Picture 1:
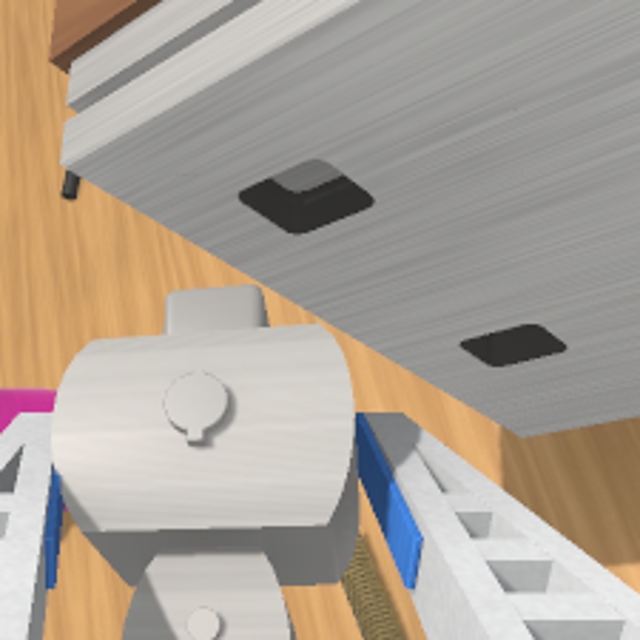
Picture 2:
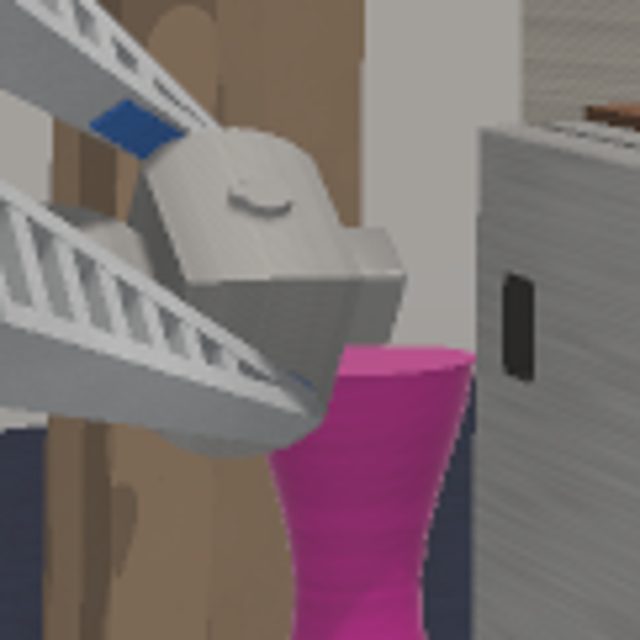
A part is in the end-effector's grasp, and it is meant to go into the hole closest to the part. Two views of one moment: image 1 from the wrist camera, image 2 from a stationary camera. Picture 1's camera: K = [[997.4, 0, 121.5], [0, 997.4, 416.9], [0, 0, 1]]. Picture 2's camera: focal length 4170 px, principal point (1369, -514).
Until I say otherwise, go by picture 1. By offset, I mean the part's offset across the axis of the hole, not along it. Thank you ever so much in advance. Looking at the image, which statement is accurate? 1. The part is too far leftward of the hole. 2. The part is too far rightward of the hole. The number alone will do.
1
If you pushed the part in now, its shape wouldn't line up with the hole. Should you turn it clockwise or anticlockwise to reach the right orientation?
Turn it anticlockwise.
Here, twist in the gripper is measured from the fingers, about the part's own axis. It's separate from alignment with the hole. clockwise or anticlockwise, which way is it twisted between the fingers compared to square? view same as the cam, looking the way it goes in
anticlockwise
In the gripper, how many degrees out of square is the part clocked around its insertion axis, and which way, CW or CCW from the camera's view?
13° CCW
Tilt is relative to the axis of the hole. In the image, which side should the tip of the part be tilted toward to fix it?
Right
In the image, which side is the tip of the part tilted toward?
Left
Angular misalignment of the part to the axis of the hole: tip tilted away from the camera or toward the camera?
Away
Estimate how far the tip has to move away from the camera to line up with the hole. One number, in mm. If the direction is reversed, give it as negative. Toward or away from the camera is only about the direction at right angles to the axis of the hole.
-1.2
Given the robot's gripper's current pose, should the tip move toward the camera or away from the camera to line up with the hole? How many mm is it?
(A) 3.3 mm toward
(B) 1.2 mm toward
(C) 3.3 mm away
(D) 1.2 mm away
B
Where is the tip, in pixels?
(219, 311)
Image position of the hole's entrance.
(306, 199)
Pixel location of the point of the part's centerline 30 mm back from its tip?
(216, 584)
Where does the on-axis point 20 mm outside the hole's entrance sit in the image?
(304, 367)
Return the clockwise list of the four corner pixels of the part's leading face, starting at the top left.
(165, 291), (259, 283), (269, 329), (182, 336)
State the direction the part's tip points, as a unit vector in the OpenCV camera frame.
[0.05, -0.91, 0.41]
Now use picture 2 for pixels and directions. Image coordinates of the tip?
(386, 285)
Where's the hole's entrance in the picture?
(518, 327)
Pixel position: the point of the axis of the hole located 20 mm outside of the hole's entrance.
(344, 339)
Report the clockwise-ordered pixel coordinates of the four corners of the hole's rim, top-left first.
(503, 270), (535, 281), (534, 385), (502, 373)
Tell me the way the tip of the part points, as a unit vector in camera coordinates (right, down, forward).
[0.84, 0.07, 0.54]
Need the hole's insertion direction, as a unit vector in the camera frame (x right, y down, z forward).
[0.87, 0.03, 0.49]
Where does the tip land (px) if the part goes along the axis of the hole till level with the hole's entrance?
(498, 278)
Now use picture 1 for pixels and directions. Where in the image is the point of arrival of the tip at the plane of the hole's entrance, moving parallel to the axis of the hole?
(223, 205)
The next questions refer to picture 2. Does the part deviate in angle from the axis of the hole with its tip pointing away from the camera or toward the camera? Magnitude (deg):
Away, 4°
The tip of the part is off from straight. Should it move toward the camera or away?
toward
